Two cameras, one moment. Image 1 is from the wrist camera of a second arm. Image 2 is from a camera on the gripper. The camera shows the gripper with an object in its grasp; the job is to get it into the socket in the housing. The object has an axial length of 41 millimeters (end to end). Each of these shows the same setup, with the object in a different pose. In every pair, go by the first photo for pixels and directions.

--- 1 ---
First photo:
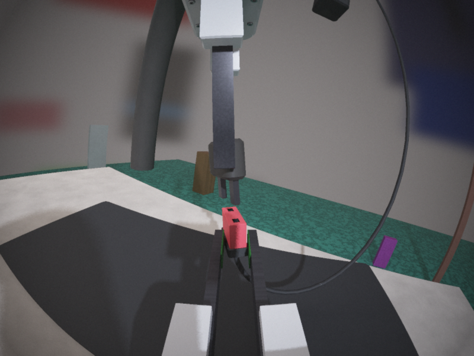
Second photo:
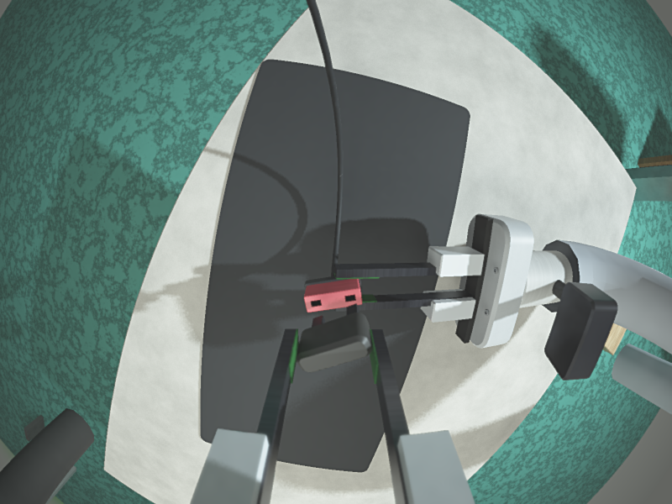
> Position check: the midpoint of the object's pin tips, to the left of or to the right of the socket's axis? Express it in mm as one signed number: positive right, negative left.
-3
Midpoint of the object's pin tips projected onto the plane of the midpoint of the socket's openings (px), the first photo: (229, 215)

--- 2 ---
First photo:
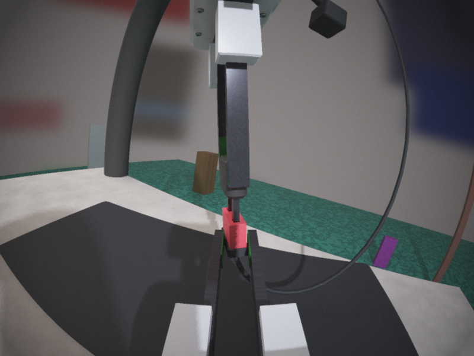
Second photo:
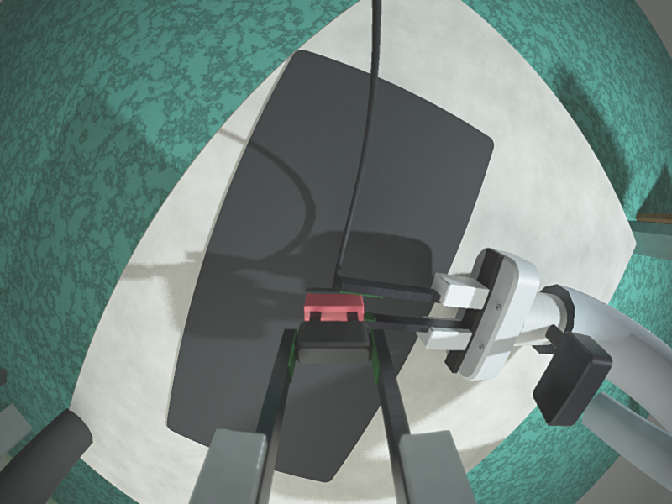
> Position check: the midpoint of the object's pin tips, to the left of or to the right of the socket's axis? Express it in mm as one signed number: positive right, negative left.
0
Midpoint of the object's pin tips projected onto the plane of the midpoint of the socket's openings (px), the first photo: (232, 214)

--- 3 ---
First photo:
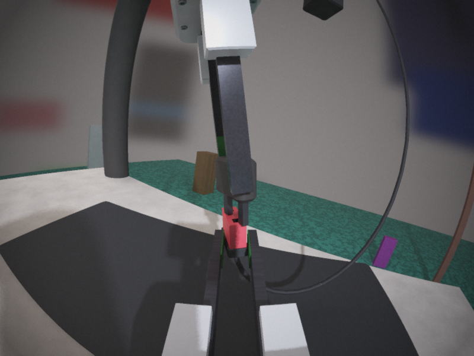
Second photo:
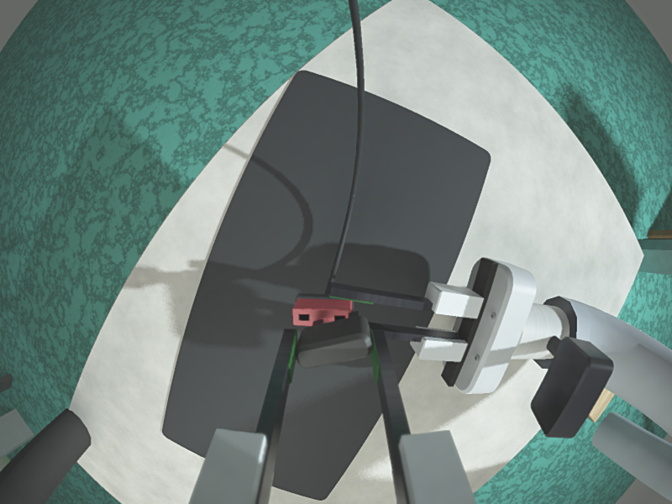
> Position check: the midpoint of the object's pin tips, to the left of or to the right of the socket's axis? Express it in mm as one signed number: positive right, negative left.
+2
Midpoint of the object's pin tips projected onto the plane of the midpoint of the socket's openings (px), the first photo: (235, 219)
